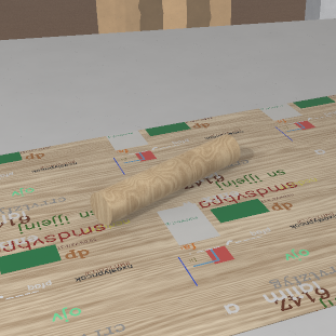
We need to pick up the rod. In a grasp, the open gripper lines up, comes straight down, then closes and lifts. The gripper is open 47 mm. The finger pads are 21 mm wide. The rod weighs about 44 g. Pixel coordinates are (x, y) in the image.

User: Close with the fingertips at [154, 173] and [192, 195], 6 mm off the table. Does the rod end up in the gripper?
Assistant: Yes
